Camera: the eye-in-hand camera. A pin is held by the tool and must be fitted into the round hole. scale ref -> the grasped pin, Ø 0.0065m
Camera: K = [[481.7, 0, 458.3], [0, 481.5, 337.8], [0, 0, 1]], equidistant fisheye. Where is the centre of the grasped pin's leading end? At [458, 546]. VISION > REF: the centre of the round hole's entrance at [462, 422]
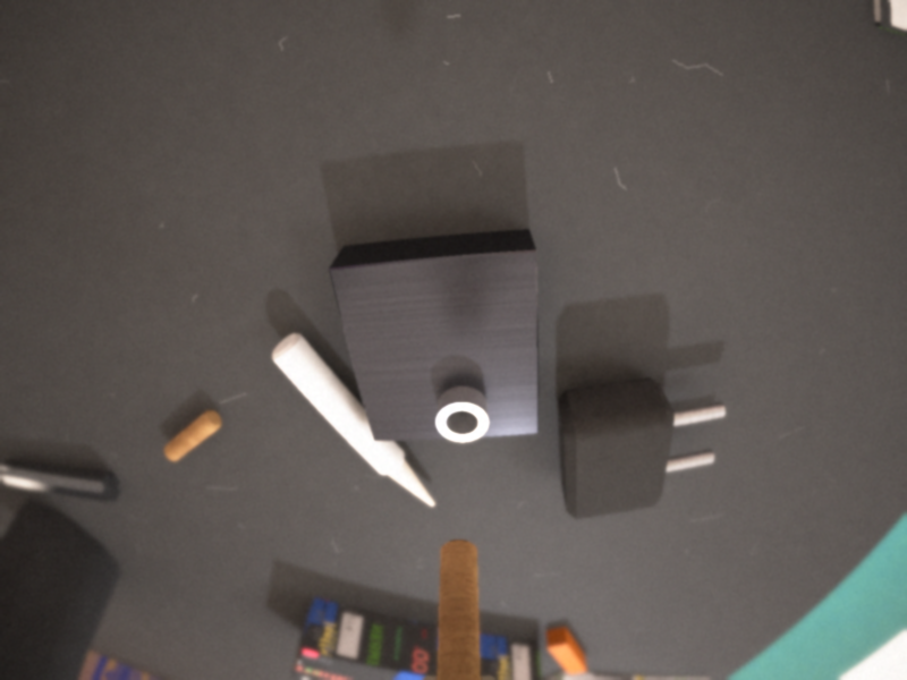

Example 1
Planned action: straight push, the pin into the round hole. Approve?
Yes. It's lined up and straight, so guide it straight in.
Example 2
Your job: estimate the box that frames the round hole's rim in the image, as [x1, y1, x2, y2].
[445, 409, 479, 435]
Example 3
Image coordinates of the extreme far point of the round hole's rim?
[461, 435]
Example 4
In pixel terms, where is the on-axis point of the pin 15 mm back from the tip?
[458, 620]
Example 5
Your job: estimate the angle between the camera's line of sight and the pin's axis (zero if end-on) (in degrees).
58
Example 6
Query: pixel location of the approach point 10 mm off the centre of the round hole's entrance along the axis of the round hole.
[461, 453]
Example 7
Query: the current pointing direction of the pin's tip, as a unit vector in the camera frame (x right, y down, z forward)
[0.00, -0.54, 0.84]
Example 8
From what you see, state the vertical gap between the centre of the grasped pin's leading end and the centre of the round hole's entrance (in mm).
34.0
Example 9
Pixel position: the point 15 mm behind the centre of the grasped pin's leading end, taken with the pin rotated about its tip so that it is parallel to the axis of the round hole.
[456, 620]
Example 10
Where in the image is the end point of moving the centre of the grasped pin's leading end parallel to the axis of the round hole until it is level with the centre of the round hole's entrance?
[462, 421]
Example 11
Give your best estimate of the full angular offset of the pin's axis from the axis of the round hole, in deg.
2
